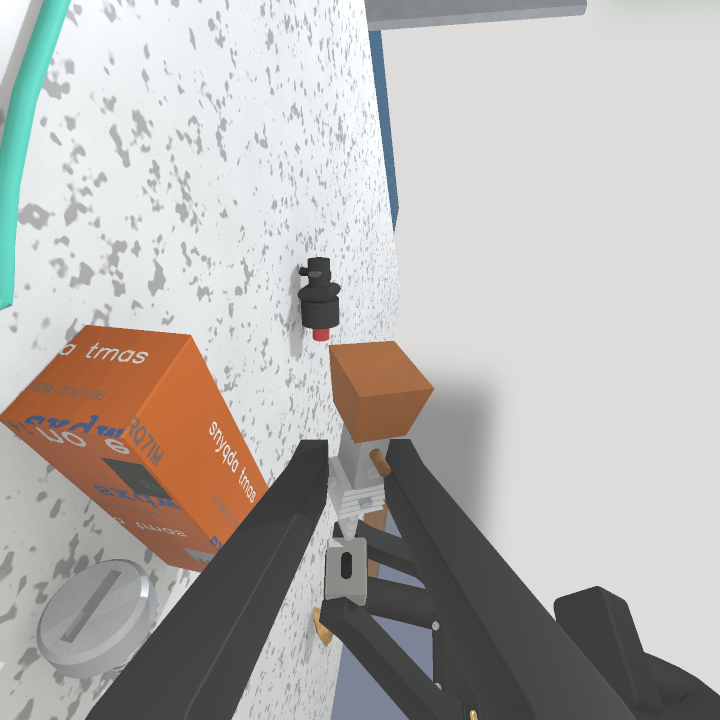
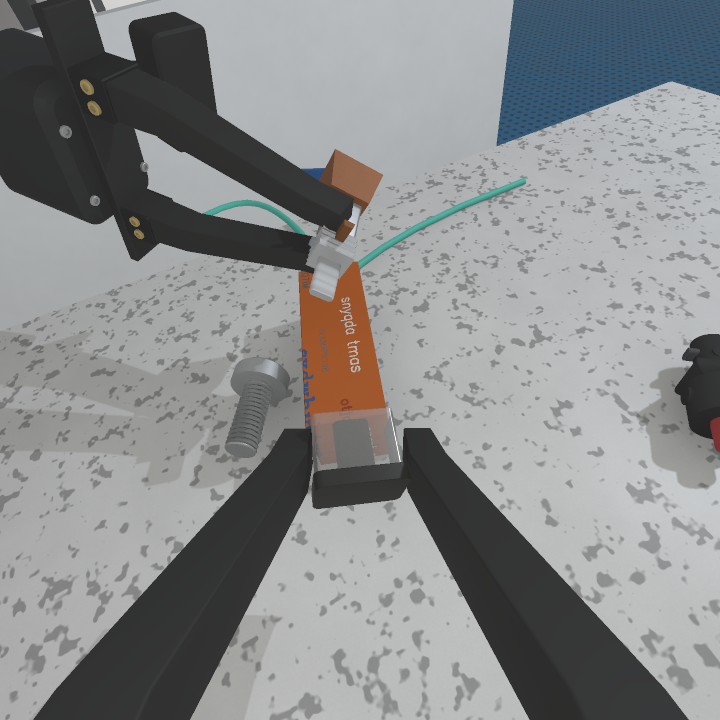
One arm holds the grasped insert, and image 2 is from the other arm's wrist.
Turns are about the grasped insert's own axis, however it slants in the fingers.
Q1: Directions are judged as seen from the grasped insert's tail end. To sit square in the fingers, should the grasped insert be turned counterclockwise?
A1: no
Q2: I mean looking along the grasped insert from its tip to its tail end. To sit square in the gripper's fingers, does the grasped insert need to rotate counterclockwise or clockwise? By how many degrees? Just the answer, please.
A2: 21 degrees counterclockwise
